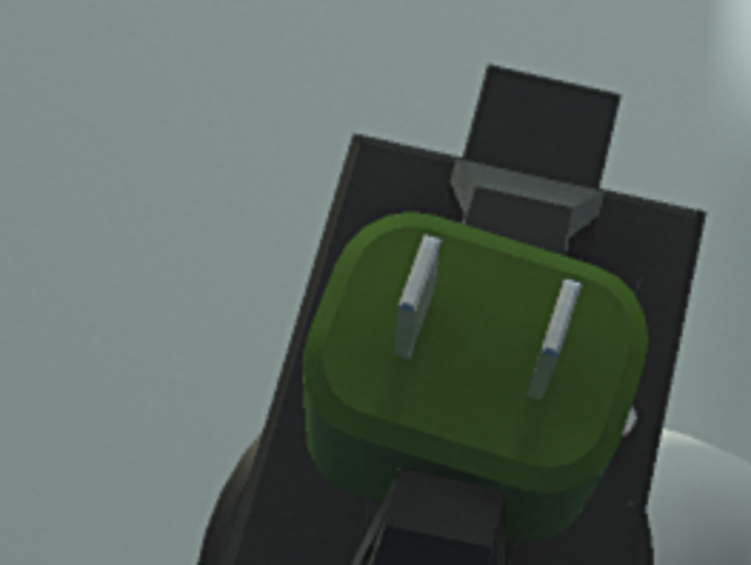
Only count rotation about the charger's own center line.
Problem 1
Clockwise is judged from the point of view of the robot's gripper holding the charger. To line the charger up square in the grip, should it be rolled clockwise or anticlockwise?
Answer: Clockwise

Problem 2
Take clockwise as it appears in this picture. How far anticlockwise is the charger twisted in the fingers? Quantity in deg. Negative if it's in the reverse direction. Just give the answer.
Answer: -5
